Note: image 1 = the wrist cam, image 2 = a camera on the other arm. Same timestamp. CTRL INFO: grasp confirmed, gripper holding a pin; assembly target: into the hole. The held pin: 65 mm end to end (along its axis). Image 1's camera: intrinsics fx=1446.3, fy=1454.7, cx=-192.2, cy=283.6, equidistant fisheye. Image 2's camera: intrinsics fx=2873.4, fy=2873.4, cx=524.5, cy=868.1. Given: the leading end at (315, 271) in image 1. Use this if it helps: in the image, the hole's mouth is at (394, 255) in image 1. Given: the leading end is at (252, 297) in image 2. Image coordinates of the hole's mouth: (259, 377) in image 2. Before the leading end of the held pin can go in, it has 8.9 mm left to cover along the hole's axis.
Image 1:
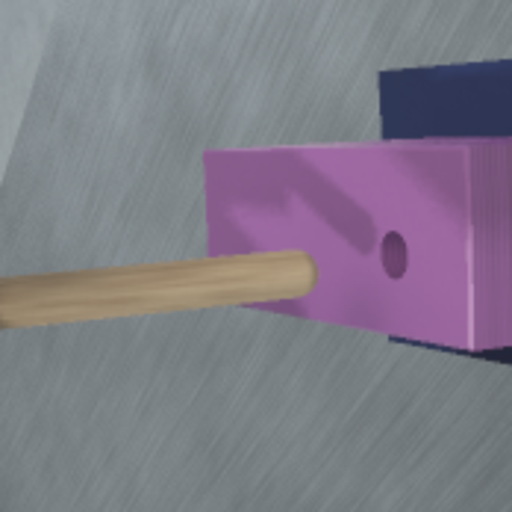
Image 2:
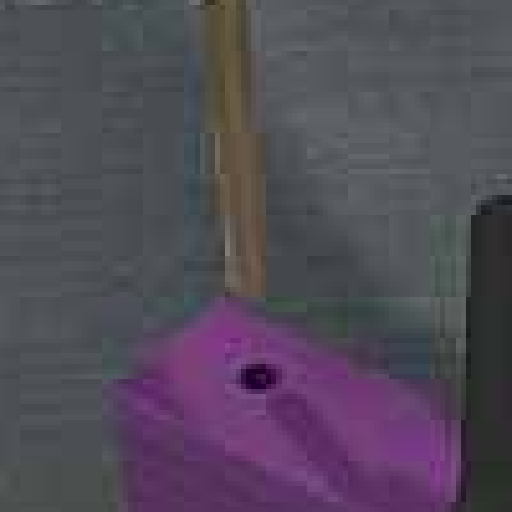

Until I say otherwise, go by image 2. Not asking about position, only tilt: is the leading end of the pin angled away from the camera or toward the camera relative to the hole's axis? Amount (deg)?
0 degrees
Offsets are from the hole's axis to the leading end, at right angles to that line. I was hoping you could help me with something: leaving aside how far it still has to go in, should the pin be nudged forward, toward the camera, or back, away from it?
forward
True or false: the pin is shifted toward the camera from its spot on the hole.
False
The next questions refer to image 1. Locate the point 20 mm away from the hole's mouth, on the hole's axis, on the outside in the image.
(200, 273)
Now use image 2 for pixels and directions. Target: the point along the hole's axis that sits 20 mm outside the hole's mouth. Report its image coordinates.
(242, 207)
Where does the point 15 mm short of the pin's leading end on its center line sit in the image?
(239, 166)
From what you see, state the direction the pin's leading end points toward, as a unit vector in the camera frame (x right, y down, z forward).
[0.00, 0.65, 0.76]
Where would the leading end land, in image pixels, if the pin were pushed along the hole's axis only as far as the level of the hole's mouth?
(259, 371)
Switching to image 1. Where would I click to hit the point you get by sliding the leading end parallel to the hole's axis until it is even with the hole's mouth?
(398, 263)
